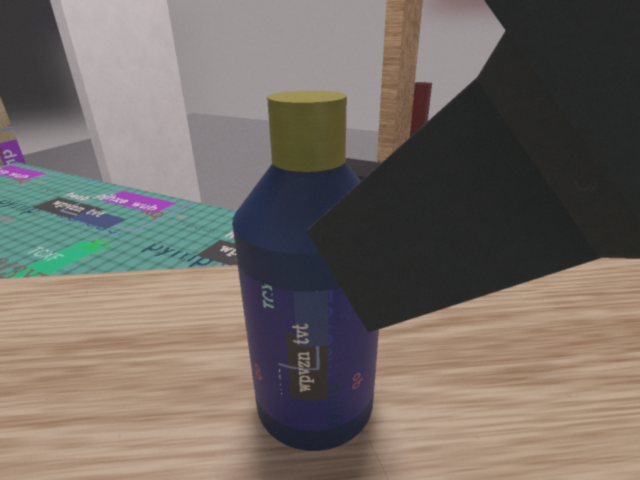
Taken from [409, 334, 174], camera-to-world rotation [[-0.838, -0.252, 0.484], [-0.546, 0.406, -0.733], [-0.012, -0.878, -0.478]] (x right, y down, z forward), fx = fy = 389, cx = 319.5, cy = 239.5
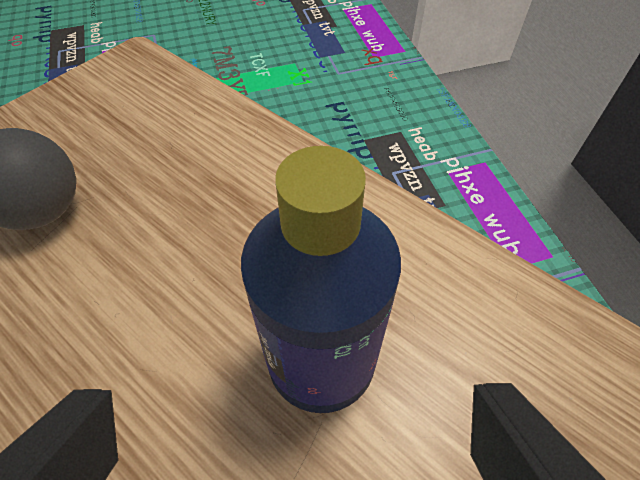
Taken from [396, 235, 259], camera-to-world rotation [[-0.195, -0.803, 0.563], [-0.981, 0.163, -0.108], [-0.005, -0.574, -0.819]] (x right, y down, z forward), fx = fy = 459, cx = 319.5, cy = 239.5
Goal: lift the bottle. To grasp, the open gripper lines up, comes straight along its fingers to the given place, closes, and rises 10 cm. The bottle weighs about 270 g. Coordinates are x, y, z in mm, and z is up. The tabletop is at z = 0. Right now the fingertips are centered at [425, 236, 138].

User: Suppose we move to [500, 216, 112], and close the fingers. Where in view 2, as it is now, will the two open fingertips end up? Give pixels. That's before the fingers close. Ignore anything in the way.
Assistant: [204, 235] and [430, 232]

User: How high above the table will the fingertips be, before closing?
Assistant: 112 mm

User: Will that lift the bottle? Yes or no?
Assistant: Yes
